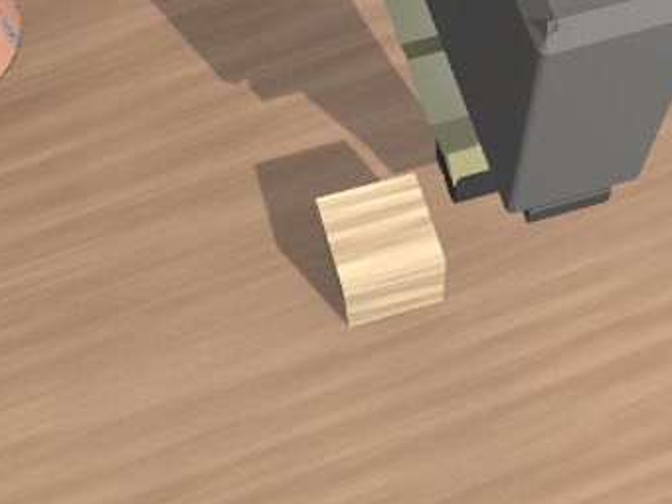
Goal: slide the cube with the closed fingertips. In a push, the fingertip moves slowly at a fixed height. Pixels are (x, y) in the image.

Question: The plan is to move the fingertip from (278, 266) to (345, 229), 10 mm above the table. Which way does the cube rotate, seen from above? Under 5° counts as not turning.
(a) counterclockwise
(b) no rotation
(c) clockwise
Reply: c
